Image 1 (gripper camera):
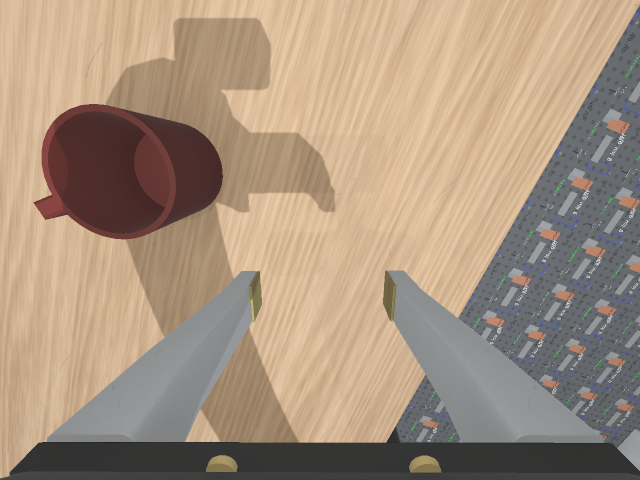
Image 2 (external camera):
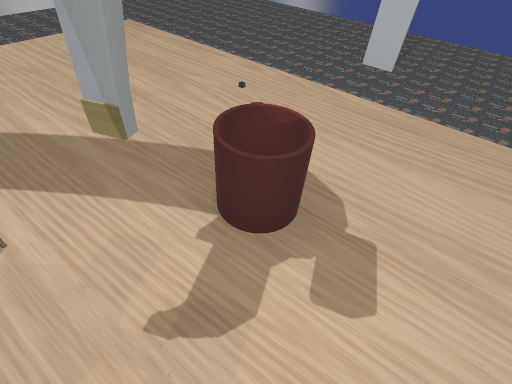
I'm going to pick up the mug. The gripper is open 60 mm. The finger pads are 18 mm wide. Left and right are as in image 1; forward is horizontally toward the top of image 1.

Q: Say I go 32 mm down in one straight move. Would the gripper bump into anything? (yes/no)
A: no
